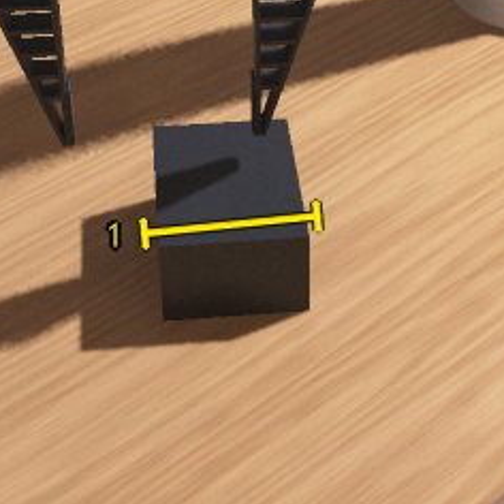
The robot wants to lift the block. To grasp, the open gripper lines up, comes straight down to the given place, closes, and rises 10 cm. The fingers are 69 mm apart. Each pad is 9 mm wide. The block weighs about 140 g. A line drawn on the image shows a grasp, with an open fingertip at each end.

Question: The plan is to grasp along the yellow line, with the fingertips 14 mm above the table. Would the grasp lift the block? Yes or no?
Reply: Yes
